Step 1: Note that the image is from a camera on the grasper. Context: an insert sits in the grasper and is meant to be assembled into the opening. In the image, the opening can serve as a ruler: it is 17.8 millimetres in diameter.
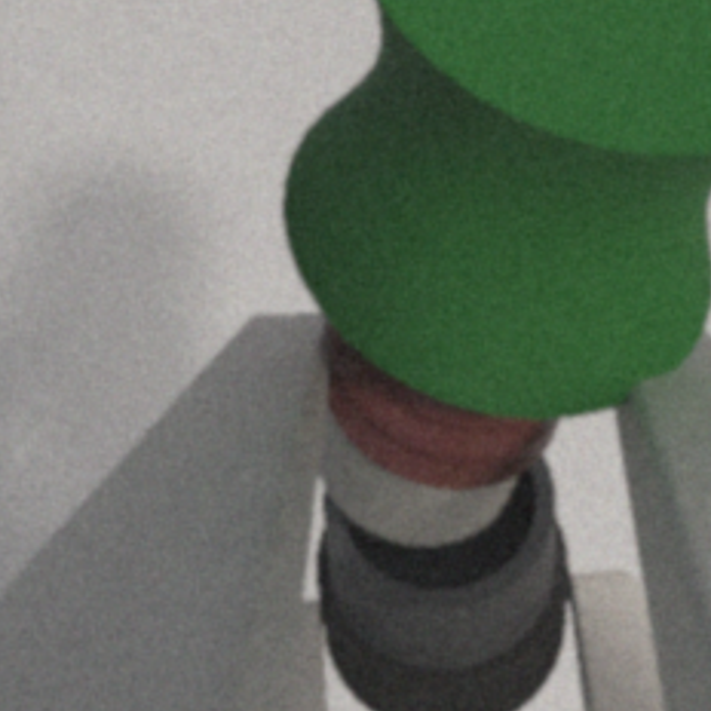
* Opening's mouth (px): (438, 498)
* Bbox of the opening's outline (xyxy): [341, 412, 536, 590]
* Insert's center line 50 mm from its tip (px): (569, 54)
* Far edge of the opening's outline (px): (433, 412)
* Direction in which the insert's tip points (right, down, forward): [-0.21, 0.71, 0.68]
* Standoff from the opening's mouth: 13 mm
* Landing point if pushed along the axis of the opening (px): (416, 528)
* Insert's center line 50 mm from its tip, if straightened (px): (386, 77)
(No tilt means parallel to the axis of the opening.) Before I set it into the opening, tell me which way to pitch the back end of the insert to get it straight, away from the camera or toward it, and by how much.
Toward the camera by 3°
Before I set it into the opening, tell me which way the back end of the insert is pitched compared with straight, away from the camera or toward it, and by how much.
Away from the camera by 3°
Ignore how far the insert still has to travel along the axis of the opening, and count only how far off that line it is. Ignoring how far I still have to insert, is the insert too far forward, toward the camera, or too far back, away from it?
It's too far forward.
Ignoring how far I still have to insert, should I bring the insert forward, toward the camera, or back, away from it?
I should bring it back.
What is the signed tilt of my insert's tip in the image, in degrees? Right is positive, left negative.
-14°
